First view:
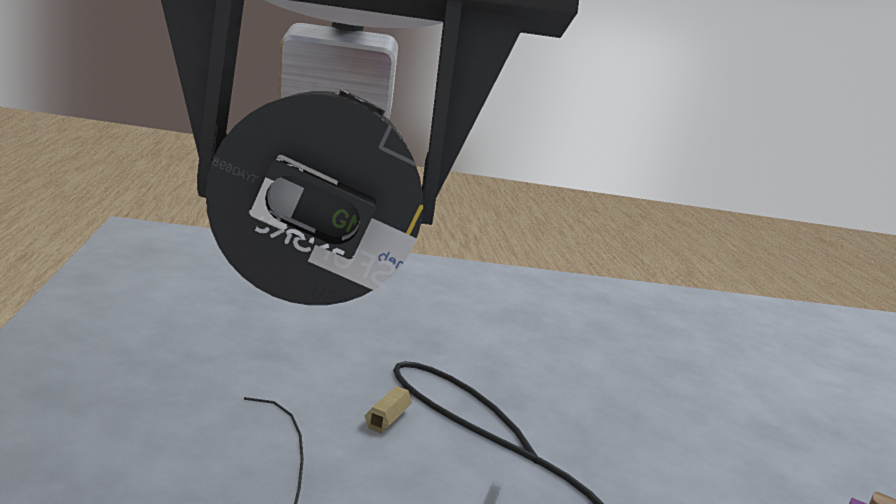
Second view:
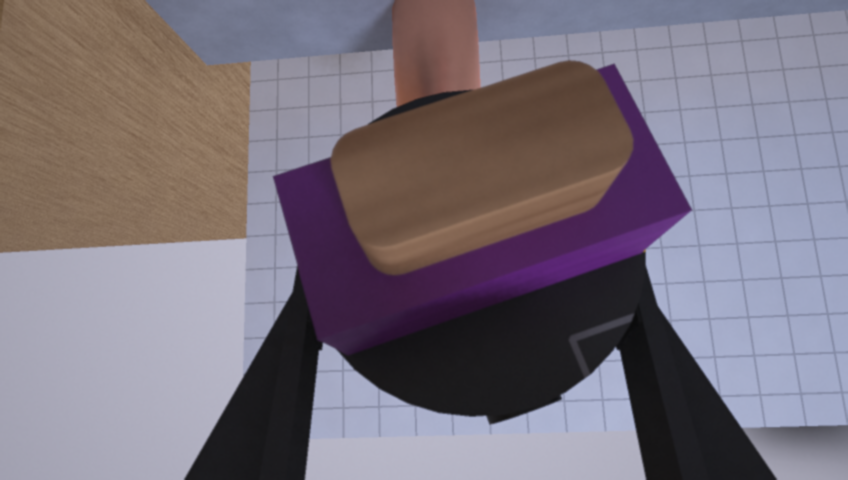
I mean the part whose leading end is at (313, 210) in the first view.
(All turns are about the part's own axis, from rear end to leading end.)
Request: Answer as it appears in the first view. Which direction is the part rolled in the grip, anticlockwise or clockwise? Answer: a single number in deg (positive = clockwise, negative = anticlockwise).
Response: 19
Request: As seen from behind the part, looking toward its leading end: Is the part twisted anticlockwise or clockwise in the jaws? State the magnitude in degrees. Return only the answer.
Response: 19 degrees anticlockwise
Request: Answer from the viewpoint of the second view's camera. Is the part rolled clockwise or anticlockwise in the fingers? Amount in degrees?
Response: 19 degrees anticlockwise
